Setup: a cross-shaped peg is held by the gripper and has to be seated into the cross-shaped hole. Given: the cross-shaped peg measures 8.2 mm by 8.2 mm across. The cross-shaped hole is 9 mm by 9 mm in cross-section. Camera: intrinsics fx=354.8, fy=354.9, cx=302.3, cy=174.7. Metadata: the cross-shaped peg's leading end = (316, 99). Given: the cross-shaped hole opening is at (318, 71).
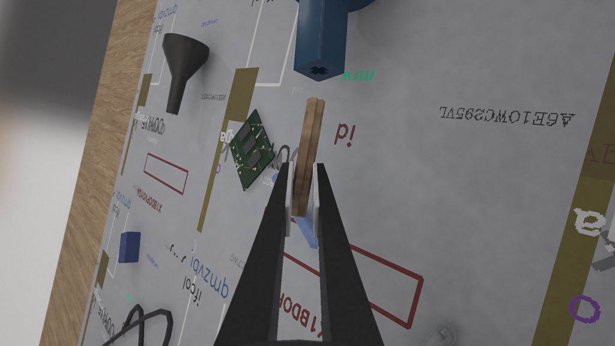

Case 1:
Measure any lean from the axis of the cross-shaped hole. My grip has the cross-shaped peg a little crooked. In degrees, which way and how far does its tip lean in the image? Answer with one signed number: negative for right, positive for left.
-5°
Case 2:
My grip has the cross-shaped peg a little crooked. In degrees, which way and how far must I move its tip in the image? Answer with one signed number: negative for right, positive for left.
5°
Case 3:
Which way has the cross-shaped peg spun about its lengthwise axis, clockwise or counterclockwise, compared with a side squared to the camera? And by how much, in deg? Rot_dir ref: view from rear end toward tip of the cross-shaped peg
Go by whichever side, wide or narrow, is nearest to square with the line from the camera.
Unclear from this view: somewhere between 7° counterclockwise and 36° counterclockwise. I'd look again from closer, or from another side.
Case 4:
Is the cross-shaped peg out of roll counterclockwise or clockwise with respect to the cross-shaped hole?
clockwise
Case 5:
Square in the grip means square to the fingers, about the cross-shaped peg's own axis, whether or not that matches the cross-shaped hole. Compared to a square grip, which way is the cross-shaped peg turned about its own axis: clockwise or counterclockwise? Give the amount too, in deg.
Can't tell exactly from this view: somewhere between 11° counterclockwise and 39° counterclockwise. I'd look again from closer, or from another side.
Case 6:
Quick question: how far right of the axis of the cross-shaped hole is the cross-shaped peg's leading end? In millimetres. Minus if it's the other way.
0
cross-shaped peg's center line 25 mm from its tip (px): (307, 149)
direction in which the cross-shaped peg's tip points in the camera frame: [0.17, -0.98, 0.12]
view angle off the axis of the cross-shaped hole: 65°
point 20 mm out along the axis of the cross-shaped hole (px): (315, 110)
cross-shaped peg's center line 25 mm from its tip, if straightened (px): (312, 149)
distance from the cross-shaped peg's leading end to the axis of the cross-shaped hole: 0 mm
